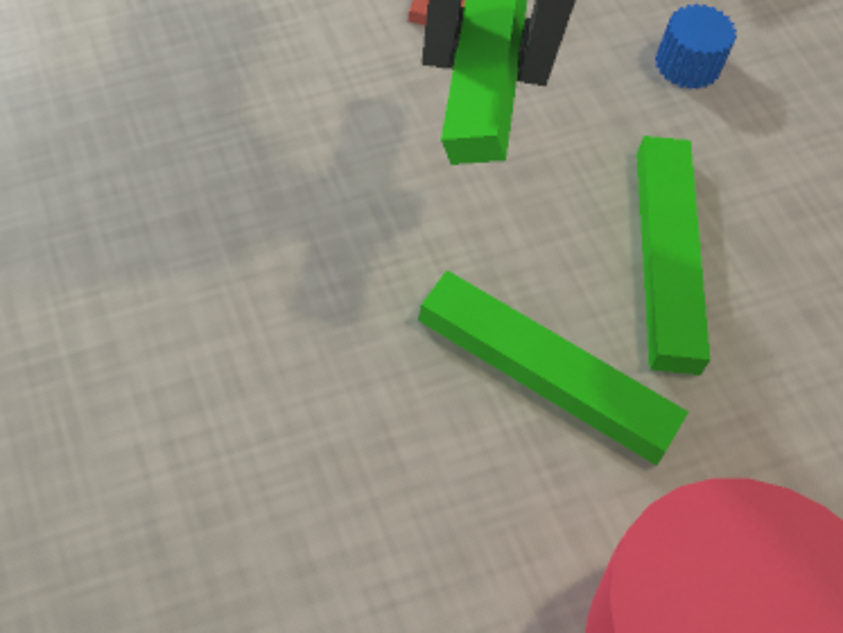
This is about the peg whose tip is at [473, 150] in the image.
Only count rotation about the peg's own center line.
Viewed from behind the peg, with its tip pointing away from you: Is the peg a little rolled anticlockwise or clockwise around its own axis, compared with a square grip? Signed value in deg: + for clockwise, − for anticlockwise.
+23
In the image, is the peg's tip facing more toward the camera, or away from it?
Toward
